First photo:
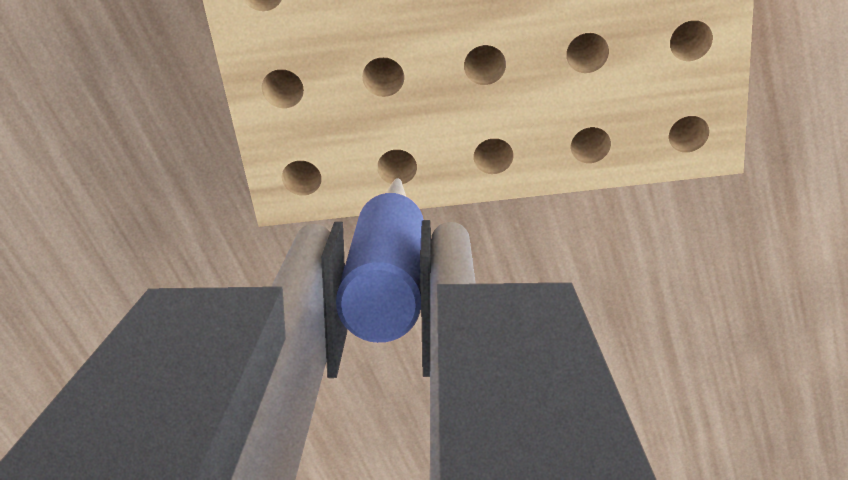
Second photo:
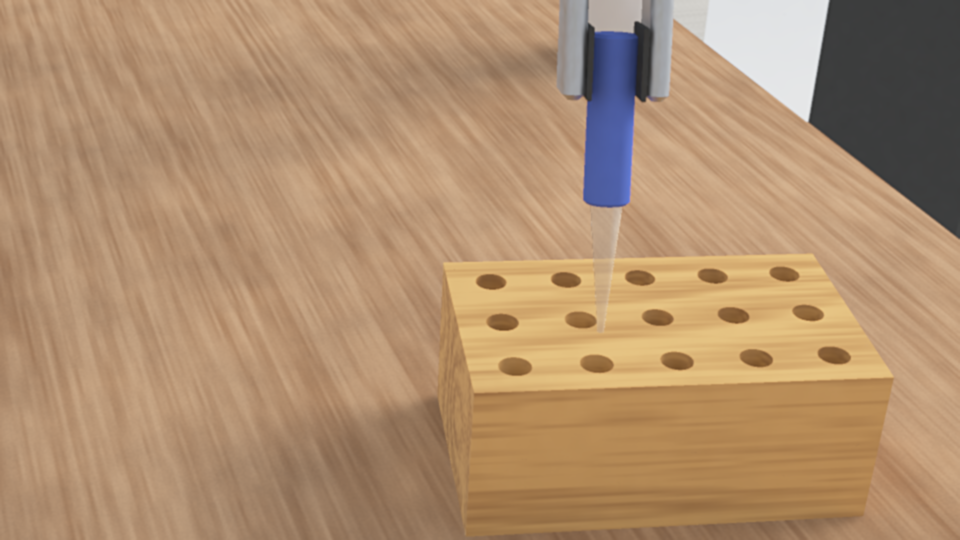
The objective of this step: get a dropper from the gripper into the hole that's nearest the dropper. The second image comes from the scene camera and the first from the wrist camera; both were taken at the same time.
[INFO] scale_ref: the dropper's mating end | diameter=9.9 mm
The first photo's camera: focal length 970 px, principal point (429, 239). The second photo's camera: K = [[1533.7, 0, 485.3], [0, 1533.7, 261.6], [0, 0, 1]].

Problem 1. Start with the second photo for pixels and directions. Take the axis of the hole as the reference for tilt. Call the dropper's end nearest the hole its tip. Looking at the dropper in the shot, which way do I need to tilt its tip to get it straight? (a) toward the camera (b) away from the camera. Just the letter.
b
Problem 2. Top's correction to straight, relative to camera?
15° toward the camera.
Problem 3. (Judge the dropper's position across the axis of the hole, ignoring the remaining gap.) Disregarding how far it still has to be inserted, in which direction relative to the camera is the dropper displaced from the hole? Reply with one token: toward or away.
away
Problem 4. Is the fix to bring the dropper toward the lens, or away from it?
Toward the lens, 1.4 mm.
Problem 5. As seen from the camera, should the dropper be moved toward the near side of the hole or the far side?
near
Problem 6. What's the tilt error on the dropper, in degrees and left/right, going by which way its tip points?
3° right
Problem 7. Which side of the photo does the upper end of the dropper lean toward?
The left.
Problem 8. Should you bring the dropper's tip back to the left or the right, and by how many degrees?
The left, 3°
